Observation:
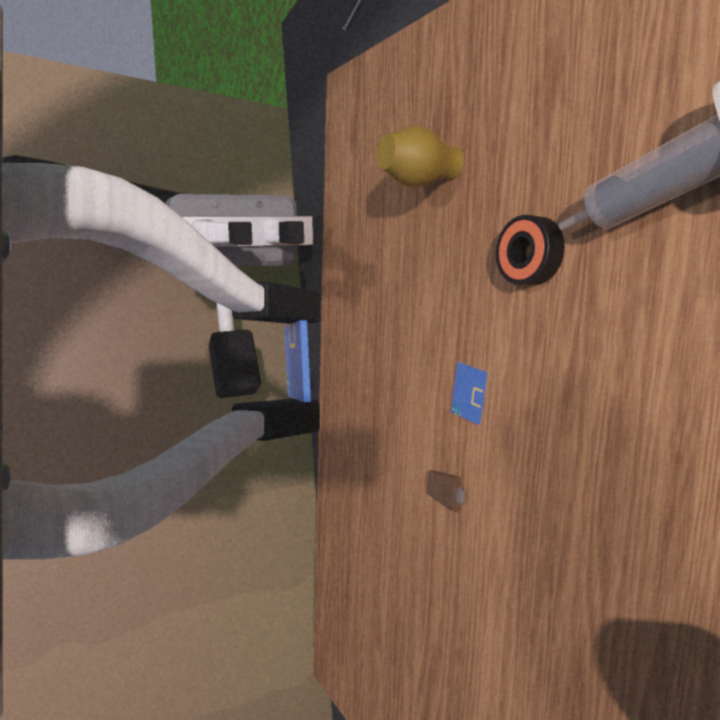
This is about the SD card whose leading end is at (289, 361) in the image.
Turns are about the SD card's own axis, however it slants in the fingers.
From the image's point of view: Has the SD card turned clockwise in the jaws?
No
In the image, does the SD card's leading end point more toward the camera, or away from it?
Away
